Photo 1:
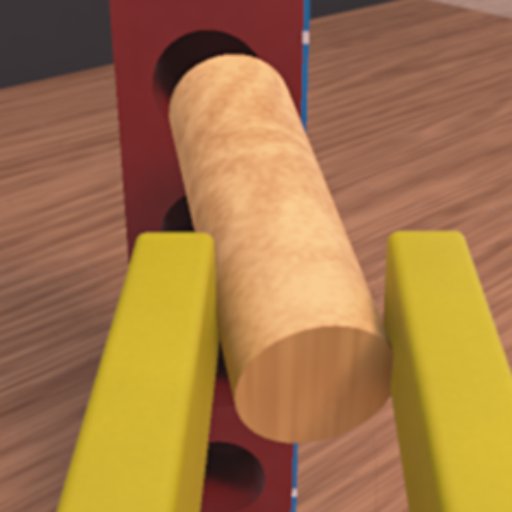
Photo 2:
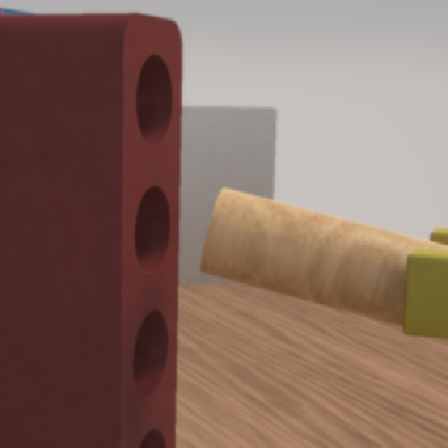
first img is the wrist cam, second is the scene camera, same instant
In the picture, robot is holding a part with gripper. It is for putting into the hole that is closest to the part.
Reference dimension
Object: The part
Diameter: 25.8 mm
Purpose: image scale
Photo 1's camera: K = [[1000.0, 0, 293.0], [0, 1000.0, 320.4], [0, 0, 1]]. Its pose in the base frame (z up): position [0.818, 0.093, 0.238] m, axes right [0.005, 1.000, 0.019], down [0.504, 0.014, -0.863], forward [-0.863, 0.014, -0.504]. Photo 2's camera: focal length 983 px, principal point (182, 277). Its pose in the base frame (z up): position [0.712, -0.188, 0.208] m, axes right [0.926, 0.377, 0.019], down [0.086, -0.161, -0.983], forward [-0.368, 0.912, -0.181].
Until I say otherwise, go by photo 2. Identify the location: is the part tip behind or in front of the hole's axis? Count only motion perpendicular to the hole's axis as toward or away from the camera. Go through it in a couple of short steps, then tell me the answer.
Photo 2: tip at (212, 230), hole at (153, 229)
Photo 1: tip at (230, 110), hole at (210, 87)
Let g be the gap along the axis, d the offset away from photo 2's camera, and s the offset downward in photo 2
s ≈ -1.1 mm
In photo 2 it looks 17.5 mm out along the axis: 0.92 g + 0.4 d = 17.5
In photo 1 it looks 5.1 mm across the axis (right is positive): 1.0 d + 0.09 s = 5.1
Solving: g = 16.8 mm, d = 5.2 mm
Answer: behind
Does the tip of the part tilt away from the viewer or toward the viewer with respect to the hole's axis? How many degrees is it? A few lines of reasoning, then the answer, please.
If it were straight, the part would be seen about 70° from end-on
It's seen about 84° from end-on
Its tail end leans 84 - 70 = 14° away from the viewer, so its tip points toward the viewer
Answer: 14 degrees toward
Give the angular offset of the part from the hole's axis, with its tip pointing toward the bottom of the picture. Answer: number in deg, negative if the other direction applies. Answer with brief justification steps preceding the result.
Tip at (212, 230)
50 mm back along its center line: (379, 274)
If it were straight, that would be at (382, 242)
The difference has a component of 32.5 px toward the bottom of the picture
At about 3.54 px/mm, that's 32.5 / 3.54 = 9.2 mm
Its tail end leans asin(9.2 / 50) = 11° that way, so its tip points toward the top of the picture
Answer: -11
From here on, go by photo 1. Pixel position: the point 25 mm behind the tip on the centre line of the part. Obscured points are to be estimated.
(251, 177)
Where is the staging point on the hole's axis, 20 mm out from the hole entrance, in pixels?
(203, 116)
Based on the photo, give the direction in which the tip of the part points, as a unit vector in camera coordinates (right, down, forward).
[-0.21, -0.67, 0.71]
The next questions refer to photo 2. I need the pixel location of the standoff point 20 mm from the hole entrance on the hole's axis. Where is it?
(216, 234)
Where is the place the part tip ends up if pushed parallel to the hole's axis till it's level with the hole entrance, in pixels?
(160, 226)
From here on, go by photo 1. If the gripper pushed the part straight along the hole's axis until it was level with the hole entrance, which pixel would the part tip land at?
(233, 86)
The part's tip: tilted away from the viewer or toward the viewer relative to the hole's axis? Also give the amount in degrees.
10 degrees toward
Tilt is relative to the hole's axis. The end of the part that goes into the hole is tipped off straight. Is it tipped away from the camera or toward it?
toward
